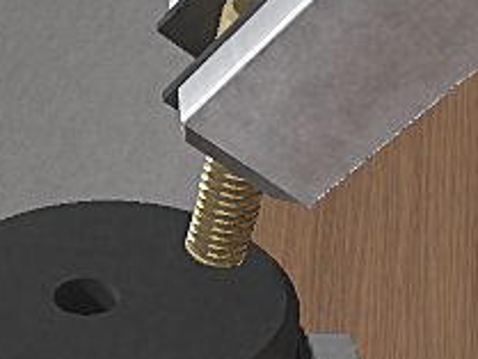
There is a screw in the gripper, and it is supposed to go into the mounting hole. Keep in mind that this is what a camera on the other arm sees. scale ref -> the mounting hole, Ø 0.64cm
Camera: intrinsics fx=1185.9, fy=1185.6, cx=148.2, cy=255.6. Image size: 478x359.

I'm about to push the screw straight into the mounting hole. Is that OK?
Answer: Not yet. Tilt the screw's rear end 10° left and 5° to the far side, pivoting on its tip. Move the screw 12.1 mm left and 0.6 mm to the near side. Then guide it straight in.

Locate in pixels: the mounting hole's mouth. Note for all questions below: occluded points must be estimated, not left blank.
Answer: [86, 296]

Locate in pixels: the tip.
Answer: [215, 249]

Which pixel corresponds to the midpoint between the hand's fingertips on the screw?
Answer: [220, 104]

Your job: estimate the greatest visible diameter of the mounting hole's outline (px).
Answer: 66 px

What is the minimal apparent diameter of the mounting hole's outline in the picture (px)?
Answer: 37 px

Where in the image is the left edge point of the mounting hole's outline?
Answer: [53, 295]

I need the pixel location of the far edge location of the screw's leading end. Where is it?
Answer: [214, 231]

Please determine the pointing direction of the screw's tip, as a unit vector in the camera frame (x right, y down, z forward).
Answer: [-0.18, 0.78, 0.59]

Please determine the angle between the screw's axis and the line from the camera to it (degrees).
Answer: 55°

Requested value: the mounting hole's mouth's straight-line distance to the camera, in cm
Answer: 11.4 cm

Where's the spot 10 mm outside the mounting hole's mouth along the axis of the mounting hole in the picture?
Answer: [85, 205]

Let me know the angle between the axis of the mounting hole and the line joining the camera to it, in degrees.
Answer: 56°

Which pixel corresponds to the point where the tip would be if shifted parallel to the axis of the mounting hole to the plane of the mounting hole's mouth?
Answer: [212, 296]

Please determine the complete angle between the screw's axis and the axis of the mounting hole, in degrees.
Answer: 11°
